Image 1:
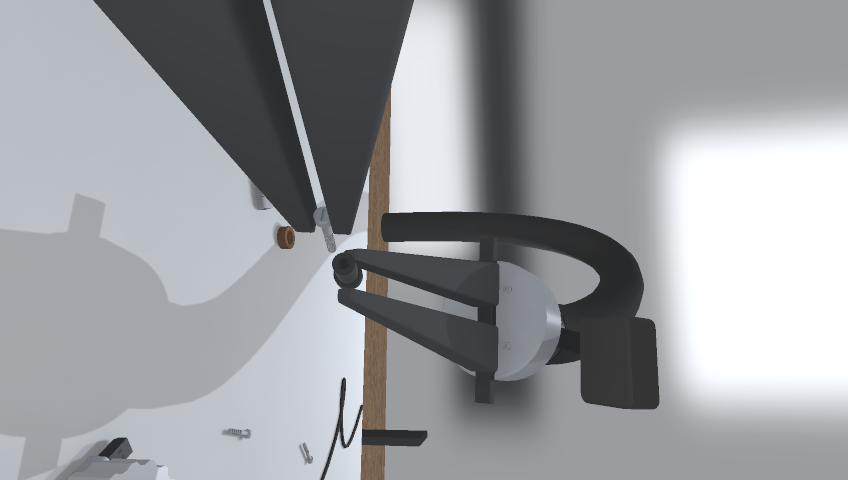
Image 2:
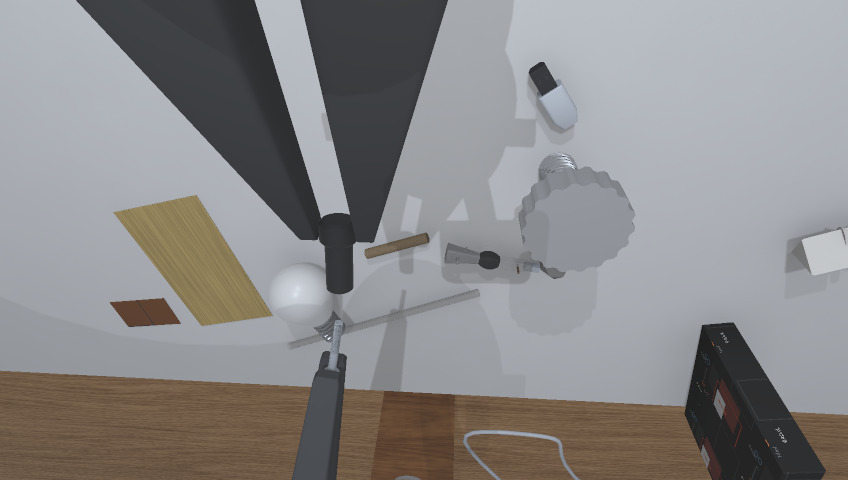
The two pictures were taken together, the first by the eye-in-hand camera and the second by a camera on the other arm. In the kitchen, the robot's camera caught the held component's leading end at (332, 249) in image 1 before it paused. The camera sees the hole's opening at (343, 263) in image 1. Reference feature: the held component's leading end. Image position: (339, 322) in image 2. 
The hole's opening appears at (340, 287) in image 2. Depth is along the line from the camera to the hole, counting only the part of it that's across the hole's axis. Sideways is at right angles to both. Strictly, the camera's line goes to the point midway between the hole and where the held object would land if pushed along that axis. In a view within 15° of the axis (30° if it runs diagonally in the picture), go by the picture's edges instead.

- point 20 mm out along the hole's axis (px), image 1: (337, 249)
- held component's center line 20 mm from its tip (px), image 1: (324, 222)
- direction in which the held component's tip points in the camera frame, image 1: [-0.07, 0.43, 0.90]
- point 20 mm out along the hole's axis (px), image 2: (341, 338)
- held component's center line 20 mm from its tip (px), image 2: (332, 367)
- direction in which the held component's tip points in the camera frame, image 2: [0.20, -0.89, -0.42]
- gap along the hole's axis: 15.0 mm
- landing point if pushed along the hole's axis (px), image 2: (337, 283)
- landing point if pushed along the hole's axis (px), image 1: (337, 259)
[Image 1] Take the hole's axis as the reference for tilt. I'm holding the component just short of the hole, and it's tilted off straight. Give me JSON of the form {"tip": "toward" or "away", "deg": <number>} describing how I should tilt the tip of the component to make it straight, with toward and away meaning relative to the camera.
{"tip": "away", "deg": 8}
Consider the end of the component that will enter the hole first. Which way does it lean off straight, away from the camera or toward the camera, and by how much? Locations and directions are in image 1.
Toward the camera, 8°
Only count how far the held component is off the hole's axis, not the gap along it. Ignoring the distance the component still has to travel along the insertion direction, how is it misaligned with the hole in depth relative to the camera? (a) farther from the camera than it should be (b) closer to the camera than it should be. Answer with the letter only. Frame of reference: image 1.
a
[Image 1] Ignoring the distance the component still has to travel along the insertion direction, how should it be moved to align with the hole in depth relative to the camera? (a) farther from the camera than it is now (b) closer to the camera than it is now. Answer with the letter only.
b
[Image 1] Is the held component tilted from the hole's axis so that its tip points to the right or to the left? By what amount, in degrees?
left, 4°
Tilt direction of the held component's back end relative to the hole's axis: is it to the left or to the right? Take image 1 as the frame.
right
